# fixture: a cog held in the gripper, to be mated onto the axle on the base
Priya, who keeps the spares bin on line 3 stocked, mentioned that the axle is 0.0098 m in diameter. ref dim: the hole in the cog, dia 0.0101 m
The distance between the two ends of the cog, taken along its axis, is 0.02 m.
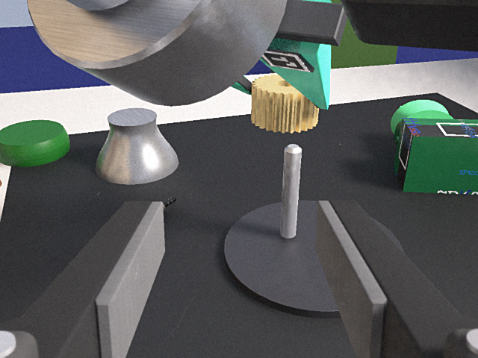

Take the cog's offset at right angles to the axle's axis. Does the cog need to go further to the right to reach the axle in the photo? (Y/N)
Y

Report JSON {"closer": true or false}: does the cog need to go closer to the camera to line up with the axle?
{"closer": false}

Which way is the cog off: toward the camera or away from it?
Toward the camera, 3 mm.
